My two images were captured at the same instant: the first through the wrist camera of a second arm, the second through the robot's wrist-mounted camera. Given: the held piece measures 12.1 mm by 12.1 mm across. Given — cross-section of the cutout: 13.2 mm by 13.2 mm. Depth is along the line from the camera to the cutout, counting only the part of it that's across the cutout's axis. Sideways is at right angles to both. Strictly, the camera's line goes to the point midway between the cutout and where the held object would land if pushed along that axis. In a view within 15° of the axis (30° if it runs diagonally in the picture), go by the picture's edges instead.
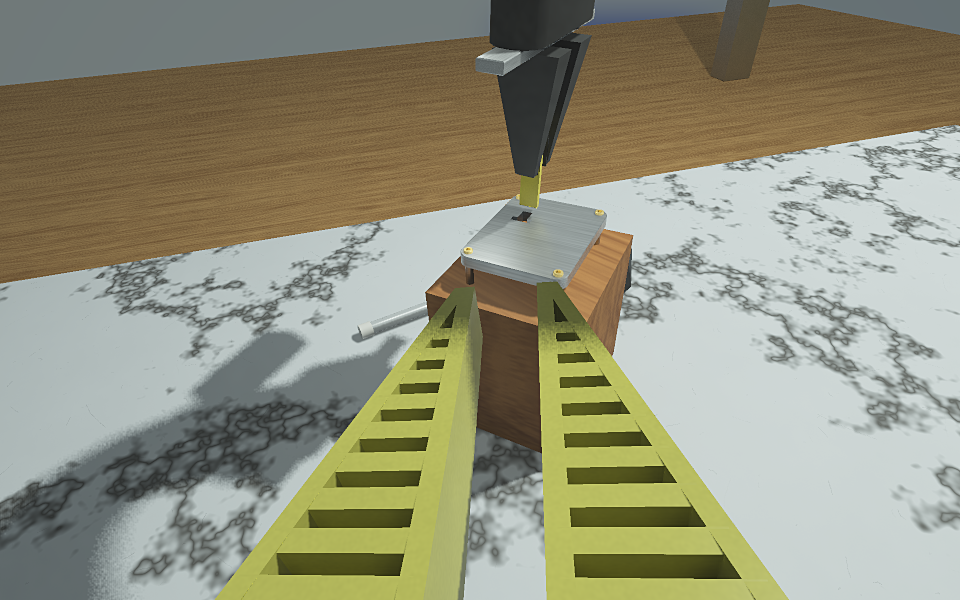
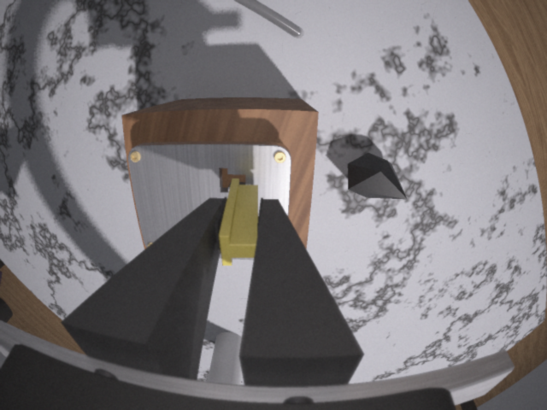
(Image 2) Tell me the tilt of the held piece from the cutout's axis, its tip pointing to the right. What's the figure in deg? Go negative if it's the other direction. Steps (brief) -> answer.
Tip at (245, 190)
30 mm back along its center line: (242, 222)
If it were straight, that would be at (236, 220)
The difference has a component of 5.6 px to the right
At about 2.63 px/mm, that's 5.6 / 2.63 = 2.1 mm
Its back end leans asin(2.1 / 30) = 4° that way, so its tip points to the left
=> -4

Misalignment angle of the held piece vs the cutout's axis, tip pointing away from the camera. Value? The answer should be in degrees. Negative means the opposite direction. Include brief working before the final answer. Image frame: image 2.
Tip at (245, 190)
30 mm back along its center line: (242, 222)
If it were straight, that would be at (236, 220)
The difference has a component of 0.1 px further from the camera
At about 2.28 px/mm, that's 0.1 / 2.28 = 0.0 mm
Its back end leans asin(0.0 / 30) = 0° that way
=> 0
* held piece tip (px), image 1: (531, 203)
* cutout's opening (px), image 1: (523, 216)
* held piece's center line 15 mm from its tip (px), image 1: (533, 181)
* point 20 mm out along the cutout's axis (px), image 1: (524, 188)
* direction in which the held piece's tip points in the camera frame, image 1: [-0.01, 0.82, 0.58]
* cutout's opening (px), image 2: (232, 180)
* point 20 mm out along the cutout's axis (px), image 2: (225, 197)
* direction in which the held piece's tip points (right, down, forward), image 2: [-0.05, -0.46, 0.89]
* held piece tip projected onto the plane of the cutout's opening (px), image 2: (246, 185)
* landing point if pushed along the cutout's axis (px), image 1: (531, 212)
